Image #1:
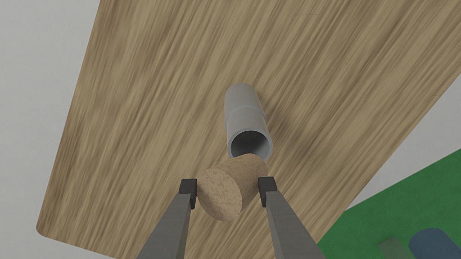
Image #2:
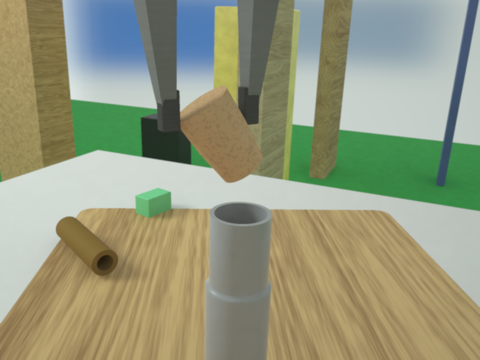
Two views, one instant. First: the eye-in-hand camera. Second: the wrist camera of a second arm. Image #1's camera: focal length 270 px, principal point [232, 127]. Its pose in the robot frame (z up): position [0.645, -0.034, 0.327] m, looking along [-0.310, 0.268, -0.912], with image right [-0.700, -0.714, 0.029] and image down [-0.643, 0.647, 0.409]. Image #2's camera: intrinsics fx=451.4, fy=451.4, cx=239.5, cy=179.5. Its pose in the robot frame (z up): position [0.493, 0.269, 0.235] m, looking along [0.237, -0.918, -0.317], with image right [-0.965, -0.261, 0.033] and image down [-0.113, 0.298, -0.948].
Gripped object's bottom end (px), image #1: [251, 170]
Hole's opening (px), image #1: [250, 148]
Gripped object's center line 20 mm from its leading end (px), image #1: [238, 180]
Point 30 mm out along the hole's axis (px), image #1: [253, 167]
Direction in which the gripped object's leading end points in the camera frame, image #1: [0.52, -0.20, 0.83]
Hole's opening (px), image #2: [241, 213]
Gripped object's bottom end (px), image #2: [243, 168]
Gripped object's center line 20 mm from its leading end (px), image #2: [224, 140]
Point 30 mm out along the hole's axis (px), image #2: [242, 165]
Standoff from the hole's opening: 29.2 mm
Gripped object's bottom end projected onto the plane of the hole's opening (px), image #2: [241, 215]
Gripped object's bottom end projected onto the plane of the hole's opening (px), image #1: [248, 151]

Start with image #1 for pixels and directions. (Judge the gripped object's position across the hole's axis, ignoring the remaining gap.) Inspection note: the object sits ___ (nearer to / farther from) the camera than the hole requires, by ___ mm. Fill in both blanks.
Farther from, 2.5 mm

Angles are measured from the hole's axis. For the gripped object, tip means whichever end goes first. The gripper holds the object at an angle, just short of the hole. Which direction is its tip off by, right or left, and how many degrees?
Right, 30 degrees

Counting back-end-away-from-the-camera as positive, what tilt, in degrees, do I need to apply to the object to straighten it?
17 degrees
